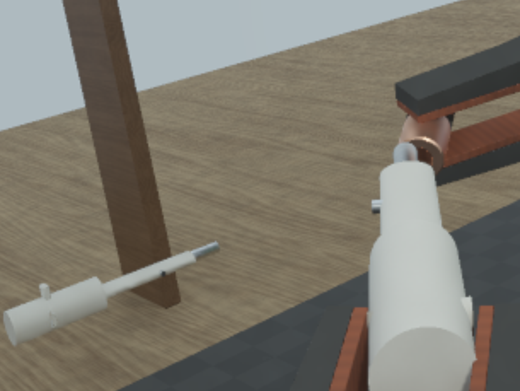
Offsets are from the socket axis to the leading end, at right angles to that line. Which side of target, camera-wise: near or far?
Near.
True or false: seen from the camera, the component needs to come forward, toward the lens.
False
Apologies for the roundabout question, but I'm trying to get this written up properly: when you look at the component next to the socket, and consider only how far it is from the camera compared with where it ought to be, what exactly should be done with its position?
Move it farther from the camera
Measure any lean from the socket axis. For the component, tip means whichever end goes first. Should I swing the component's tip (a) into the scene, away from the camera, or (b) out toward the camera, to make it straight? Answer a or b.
b
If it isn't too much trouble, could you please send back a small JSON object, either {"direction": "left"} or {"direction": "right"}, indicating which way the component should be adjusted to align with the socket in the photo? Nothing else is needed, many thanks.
{"direction": "right"}
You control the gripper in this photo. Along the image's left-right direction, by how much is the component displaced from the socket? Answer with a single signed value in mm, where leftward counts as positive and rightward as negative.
+3.4 mm
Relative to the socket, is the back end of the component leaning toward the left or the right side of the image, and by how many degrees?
Toward the right side, 7 degrees
